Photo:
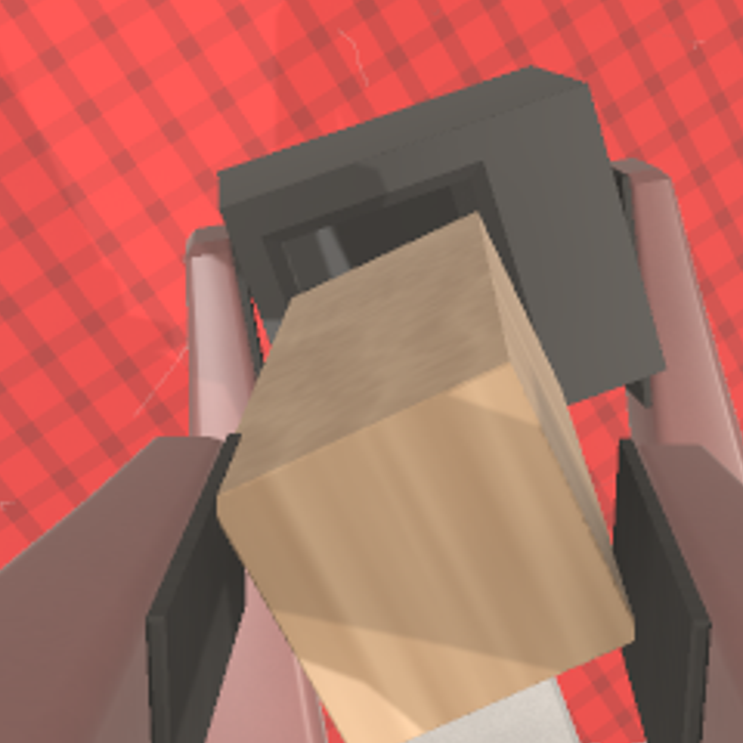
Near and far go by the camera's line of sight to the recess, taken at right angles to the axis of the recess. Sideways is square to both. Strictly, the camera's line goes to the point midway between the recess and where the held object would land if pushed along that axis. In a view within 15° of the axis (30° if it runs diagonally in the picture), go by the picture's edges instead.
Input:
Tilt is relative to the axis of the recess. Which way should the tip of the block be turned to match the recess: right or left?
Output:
Left
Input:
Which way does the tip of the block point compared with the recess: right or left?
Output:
Right
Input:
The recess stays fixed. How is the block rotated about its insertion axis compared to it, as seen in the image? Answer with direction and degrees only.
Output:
counterclockwise 7.7 degrees
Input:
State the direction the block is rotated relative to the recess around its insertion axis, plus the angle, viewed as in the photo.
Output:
counterclockwise, 7.7°
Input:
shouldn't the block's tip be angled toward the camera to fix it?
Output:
yes
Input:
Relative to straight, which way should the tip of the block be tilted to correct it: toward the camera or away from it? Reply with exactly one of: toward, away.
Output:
toward
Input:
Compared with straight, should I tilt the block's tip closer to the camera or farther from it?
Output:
Closer to the camera.
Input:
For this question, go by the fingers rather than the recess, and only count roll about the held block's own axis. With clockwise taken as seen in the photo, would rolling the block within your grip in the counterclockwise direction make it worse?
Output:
Yes
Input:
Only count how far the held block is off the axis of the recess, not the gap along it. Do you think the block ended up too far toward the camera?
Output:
No
